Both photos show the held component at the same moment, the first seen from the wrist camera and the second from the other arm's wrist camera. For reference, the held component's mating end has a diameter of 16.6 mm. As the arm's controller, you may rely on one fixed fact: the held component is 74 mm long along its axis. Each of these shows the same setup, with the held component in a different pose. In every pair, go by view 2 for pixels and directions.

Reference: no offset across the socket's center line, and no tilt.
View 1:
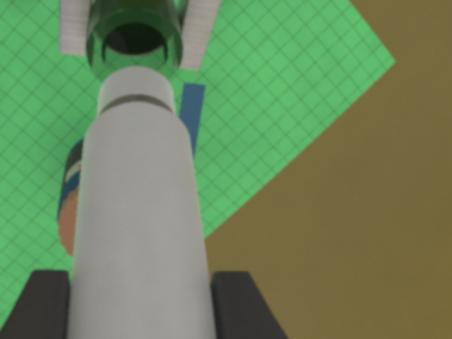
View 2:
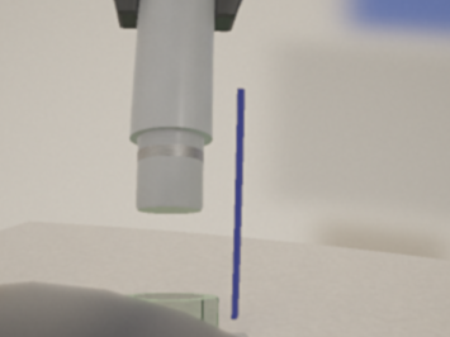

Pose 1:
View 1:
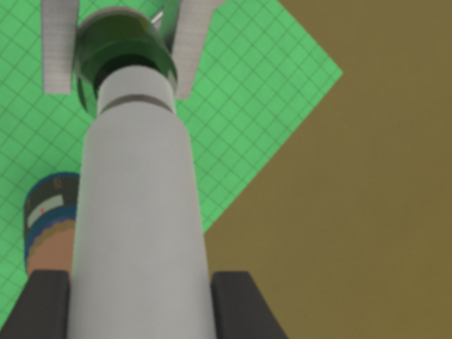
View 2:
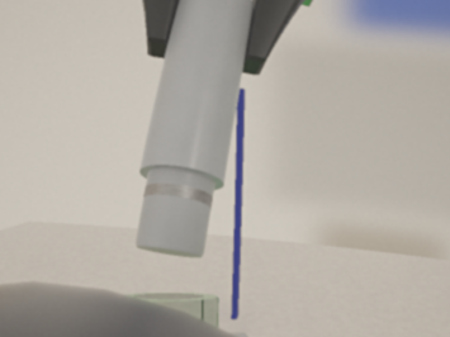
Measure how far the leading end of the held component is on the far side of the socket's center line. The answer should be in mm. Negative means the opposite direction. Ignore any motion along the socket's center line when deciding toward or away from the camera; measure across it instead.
-2.8

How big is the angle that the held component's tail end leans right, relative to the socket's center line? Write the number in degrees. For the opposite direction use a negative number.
9

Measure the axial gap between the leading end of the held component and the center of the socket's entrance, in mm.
10.7 mm

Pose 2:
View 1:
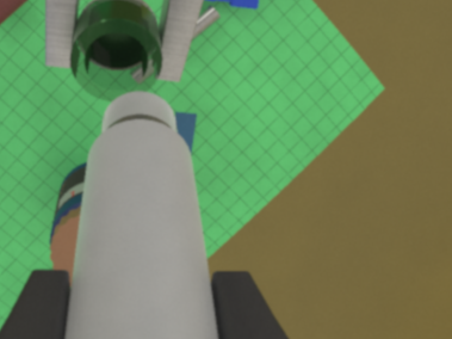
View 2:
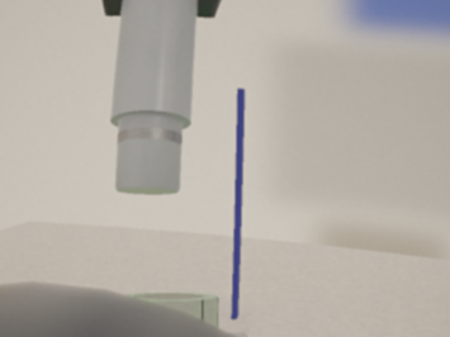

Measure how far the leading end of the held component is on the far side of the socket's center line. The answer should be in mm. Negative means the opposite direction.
3.1

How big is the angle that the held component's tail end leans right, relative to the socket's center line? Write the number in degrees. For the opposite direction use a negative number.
1

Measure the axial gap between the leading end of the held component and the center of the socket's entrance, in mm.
26.1 mm

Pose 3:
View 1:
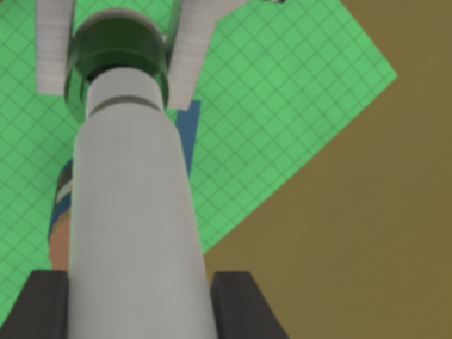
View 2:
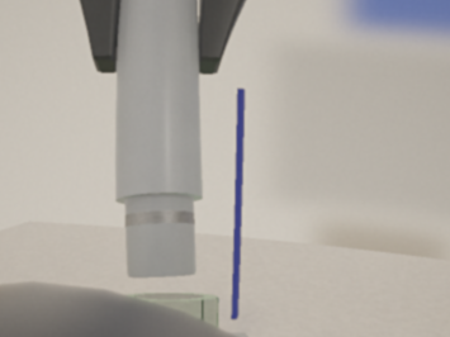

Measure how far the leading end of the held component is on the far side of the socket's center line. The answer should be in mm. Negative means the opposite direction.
-2.5

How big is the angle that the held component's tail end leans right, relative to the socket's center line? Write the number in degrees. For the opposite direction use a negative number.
-3

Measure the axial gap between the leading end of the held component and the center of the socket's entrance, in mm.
5.1 mm

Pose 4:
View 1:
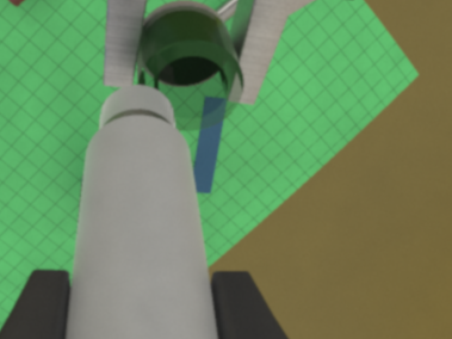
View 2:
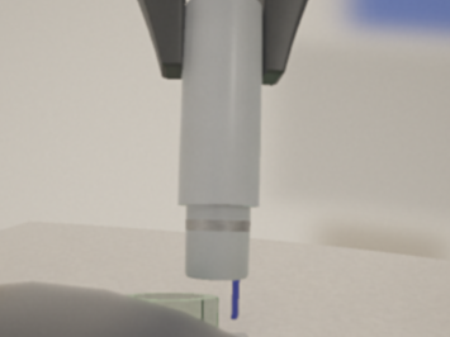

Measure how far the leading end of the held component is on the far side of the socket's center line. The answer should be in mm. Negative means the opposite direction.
5.6

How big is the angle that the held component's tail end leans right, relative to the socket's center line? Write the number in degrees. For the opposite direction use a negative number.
1

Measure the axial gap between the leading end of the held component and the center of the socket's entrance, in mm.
4.7 mm
